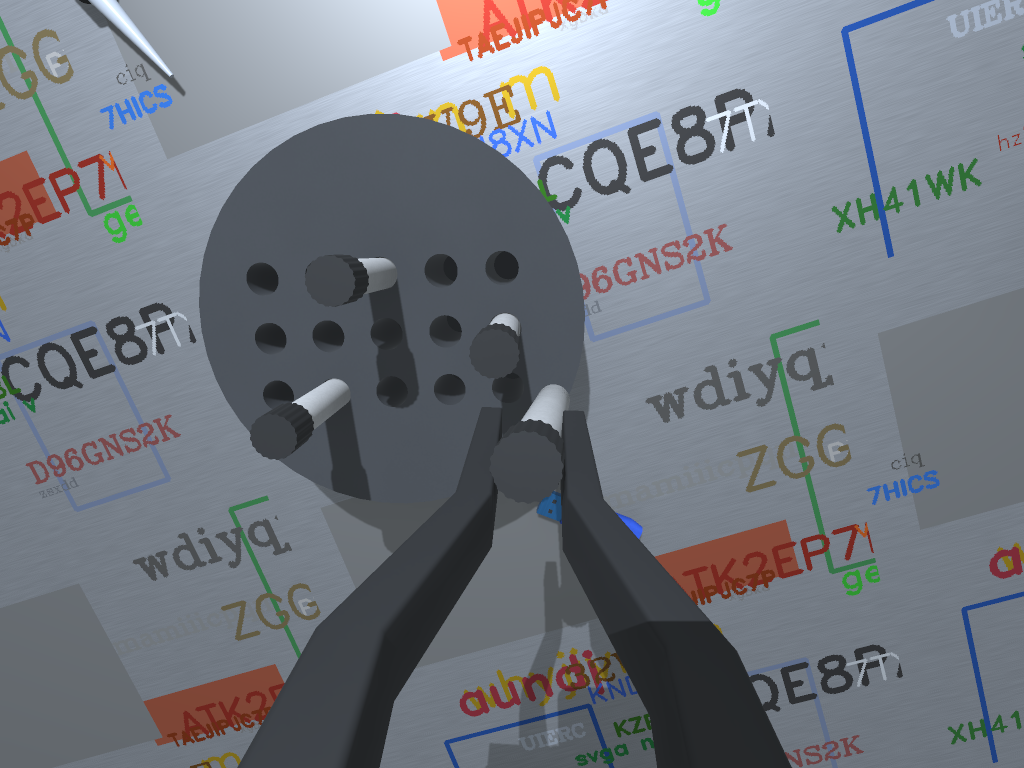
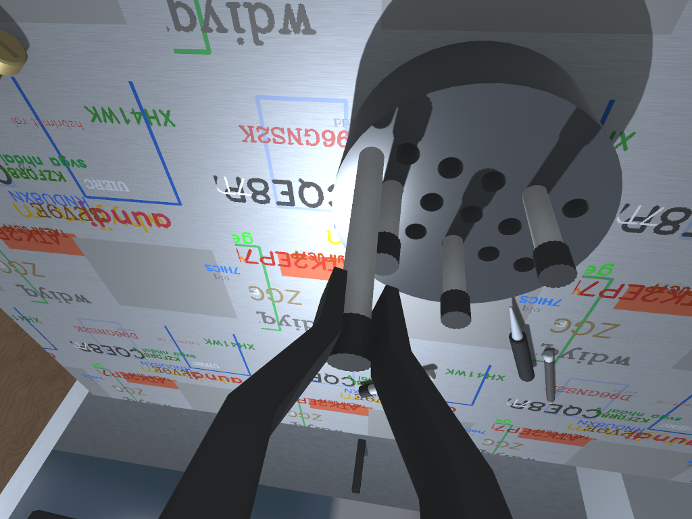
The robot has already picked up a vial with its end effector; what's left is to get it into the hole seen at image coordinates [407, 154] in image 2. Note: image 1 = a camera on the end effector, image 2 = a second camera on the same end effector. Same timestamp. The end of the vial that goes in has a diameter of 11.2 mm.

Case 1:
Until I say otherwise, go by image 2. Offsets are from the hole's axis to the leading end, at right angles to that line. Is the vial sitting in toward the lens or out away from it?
in

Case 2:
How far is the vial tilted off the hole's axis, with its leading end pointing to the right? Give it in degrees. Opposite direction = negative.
-3

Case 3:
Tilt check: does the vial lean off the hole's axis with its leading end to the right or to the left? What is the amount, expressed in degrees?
left, 3°

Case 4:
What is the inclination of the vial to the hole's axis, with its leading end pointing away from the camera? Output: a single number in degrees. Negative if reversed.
-8

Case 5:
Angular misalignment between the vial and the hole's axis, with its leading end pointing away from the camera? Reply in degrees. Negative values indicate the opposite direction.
-8

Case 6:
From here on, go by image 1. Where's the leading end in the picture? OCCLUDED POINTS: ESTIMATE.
(553, 400)

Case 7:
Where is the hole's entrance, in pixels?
(508, 387)

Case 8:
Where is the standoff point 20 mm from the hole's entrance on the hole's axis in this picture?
(505, 400)

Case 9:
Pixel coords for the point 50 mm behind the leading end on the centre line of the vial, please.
(543, 425)

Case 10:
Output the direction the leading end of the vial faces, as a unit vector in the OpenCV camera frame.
[0.12, -0.11, 0.99]

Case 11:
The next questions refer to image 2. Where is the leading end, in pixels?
(371, 155)

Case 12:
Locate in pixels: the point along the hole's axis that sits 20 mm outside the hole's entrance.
(404, 178)

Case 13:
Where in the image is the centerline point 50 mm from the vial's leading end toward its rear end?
(361, 244)

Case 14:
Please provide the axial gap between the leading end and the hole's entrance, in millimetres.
14 mm

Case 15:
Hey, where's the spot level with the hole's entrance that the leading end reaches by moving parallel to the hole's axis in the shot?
(375, 140)

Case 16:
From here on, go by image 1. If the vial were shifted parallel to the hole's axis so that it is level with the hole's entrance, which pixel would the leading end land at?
(552, 390)
